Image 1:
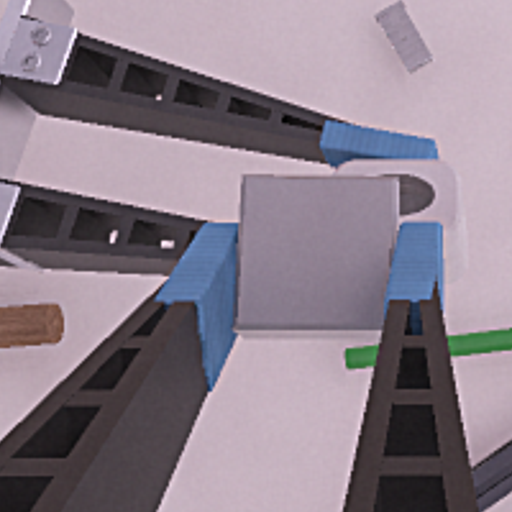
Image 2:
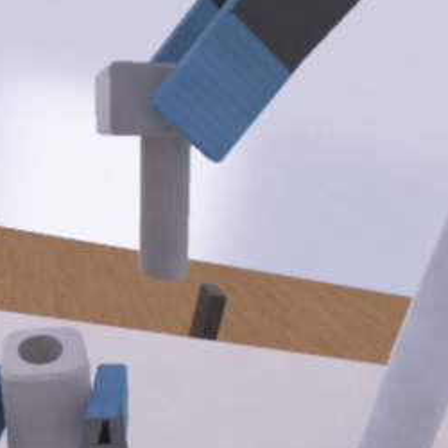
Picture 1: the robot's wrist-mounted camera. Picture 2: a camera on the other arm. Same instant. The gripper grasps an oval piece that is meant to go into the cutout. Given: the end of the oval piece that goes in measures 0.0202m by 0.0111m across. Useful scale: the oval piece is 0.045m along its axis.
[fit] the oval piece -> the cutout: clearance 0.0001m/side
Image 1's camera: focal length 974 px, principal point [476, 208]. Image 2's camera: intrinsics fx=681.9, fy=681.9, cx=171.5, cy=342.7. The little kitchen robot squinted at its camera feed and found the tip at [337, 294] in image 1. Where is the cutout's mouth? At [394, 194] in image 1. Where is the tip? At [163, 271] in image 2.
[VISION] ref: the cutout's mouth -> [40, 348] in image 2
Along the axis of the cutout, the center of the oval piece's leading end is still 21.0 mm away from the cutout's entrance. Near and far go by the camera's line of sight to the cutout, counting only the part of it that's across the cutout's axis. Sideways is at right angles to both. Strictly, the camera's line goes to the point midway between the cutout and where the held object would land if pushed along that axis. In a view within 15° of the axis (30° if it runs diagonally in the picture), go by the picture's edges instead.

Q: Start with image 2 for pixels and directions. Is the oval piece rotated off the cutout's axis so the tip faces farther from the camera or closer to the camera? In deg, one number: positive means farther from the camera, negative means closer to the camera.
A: -4

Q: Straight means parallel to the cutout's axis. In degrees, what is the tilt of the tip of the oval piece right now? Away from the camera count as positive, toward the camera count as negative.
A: -4°

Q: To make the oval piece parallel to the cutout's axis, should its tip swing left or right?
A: Right

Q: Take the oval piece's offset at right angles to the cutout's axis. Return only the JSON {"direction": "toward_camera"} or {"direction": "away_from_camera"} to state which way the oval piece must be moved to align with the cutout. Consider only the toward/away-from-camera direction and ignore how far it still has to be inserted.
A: {"direction": "away_from_camera"}
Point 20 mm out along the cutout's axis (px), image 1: [385, 168]
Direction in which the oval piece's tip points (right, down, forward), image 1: [-0.05, 0.26, 0.96]
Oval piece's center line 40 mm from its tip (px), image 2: [166, 92]
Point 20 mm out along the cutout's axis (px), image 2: [34, 272]
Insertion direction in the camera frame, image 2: [0.00, 0.93, 0.37]
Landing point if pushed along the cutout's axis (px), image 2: [163, 353]
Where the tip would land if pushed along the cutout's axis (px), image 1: [351, 312]

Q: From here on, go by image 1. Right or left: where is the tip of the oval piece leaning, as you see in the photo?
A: left
